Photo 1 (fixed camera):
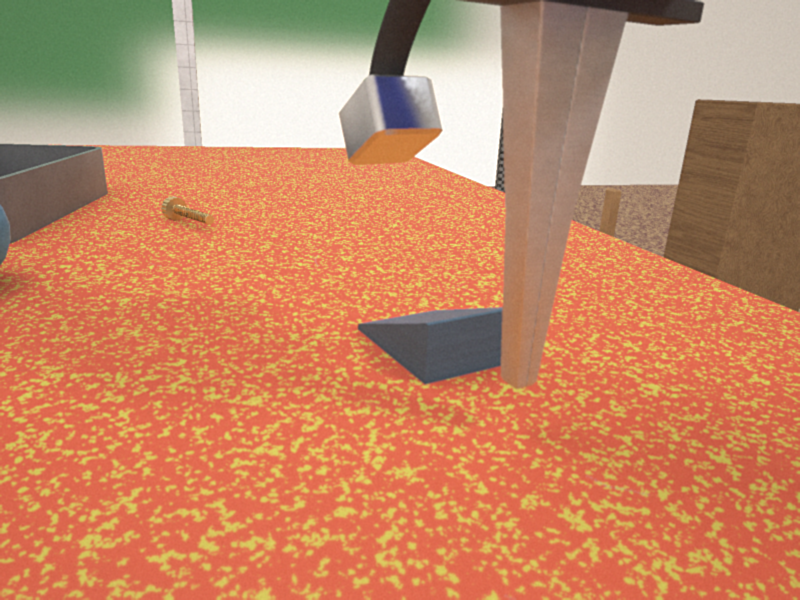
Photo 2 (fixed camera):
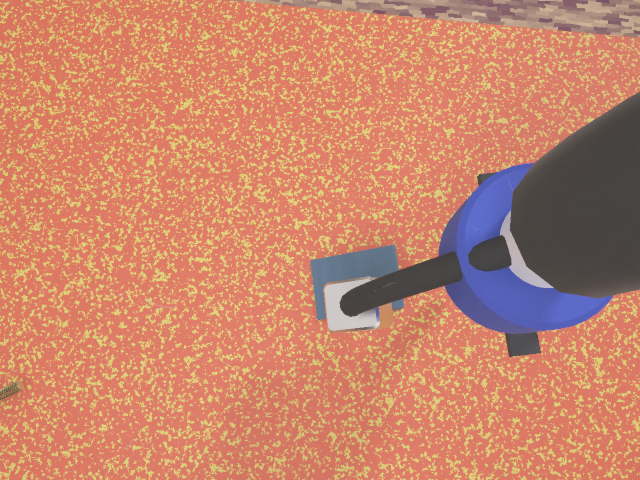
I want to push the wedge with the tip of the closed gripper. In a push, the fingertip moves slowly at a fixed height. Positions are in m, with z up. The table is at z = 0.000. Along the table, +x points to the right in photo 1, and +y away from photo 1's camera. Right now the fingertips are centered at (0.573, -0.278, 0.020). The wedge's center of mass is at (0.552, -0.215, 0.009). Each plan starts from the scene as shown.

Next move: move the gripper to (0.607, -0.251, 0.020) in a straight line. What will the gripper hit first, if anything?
Nothing

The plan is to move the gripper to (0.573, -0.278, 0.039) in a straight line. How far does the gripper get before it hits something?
All the way

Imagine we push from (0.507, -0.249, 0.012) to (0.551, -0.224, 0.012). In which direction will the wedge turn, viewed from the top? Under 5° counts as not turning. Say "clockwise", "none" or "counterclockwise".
counterclockwise

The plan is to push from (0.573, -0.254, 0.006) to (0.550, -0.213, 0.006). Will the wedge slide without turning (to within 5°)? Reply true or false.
true

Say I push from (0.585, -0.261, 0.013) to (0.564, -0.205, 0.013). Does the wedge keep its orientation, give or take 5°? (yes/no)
no

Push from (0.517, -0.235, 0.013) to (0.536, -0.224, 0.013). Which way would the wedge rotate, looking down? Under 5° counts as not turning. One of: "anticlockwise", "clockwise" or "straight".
straight
